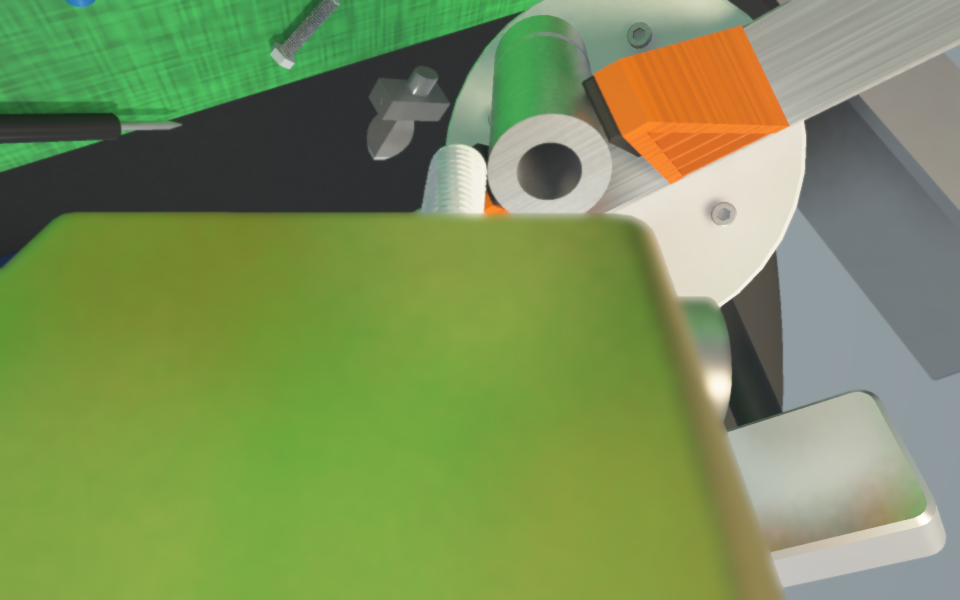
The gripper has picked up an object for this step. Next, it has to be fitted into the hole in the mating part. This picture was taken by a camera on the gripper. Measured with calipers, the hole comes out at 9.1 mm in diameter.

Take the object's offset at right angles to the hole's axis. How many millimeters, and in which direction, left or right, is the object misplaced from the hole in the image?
12.6 mm, left
